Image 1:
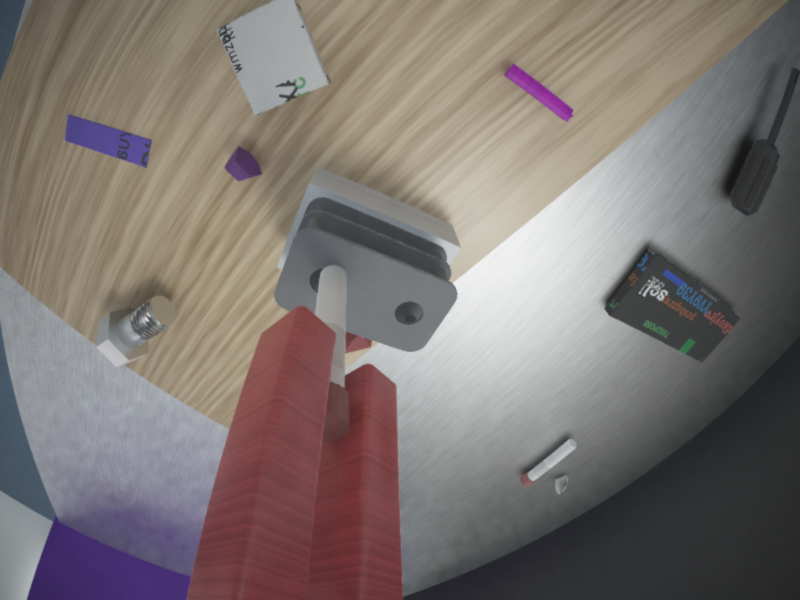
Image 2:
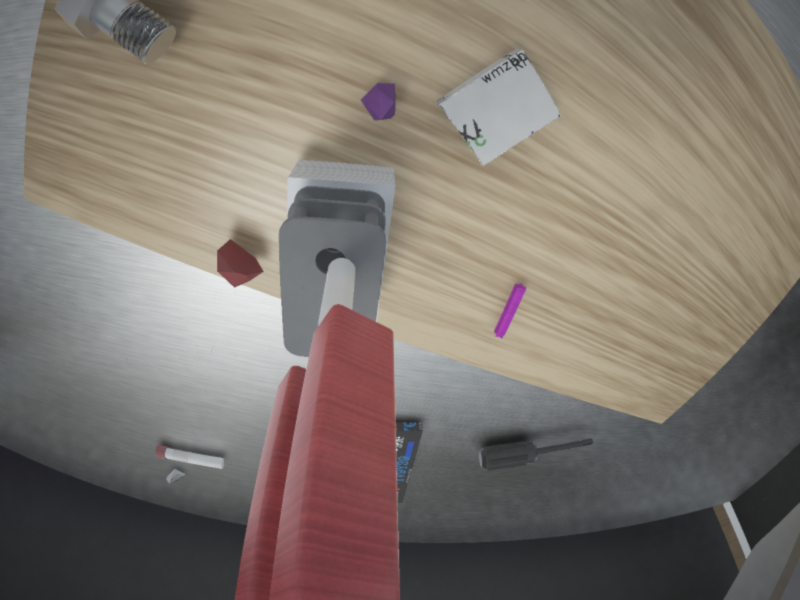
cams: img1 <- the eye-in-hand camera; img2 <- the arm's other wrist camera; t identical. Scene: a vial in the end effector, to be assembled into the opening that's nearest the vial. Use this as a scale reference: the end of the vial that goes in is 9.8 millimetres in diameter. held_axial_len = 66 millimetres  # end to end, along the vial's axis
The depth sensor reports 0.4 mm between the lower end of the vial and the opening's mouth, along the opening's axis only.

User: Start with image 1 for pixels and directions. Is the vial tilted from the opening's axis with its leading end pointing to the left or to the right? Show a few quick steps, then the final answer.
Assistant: Leading end at [333, 275]
20 mm back along its center line: [330, 309]
If it were straight, that would be at [327, 308]
The difference has a component of 3.1 px to the right
At about 3.1 px/mm, that's 3.1 / 3.1 = 1.0 mm
Its tail end leans asin(1.0 / 20) = 3° that way, so its leading end points to the left
So: left
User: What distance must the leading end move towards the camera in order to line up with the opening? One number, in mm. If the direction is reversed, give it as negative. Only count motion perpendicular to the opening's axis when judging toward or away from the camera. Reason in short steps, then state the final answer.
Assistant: Image 1: leading end at [333, 275], opening at [324, 281]
Image 2: leading end at [342, 268], opening at [330, 261]
Let g be the gap along the axis, d the offset away from image 1's camera, and s the offset to the right in image 1
s ≈ 2.9 mm
In image 1 it looks -2.9 mm out along the axis: 0.55 g + 0.83 d - 0.01 s = -2.9
In image 2 it looks 4.4 mm across the axis (right is positive): -0.95 d + 0.31 s = 4.4
Solving: g = 0.3 mm, d = -3.7 mm
So: -3.7
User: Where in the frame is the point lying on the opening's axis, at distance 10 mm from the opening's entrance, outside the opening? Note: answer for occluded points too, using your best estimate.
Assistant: [321, 297]
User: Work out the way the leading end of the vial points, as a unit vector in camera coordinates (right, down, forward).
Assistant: [-0.09, -0.60, 0.80]
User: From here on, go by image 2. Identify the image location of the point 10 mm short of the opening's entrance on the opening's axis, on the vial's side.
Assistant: [327, 277]
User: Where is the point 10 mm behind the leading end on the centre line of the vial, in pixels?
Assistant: [339, 285]
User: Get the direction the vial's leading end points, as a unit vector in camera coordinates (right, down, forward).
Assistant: [-0.03, -0.64, 0.77]
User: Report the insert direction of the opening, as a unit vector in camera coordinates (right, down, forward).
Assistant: [-0.05, -0.60, 0.80]
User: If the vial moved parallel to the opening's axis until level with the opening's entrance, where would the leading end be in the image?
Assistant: [342, 267]
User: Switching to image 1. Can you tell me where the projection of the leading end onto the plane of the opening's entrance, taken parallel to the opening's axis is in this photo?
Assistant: [333, 275]
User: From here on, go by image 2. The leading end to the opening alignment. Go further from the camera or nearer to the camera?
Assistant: nearer
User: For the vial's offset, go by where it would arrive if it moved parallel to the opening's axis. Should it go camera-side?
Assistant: Yes.
